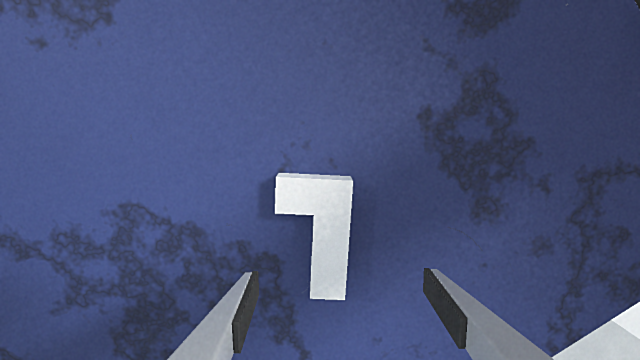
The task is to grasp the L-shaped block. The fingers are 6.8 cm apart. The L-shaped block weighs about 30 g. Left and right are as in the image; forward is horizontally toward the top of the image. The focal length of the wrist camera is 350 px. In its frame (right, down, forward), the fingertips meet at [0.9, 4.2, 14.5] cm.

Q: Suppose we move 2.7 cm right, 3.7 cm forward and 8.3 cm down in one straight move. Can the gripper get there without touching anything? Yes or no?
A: No

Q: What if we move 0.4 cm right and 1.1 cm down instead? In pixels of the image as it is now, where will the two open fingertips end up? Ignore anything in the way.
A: [272, 270] and [424, 268]

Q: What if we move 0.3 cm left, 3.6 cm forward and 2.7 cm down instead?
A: [259, 184] and [403, 182]

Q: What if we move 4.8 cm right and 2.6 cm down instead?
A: [365, 256] and [503, 254]

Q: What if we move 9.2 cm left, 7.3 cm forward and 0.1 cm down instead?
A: [6, 102] and [189, 100]
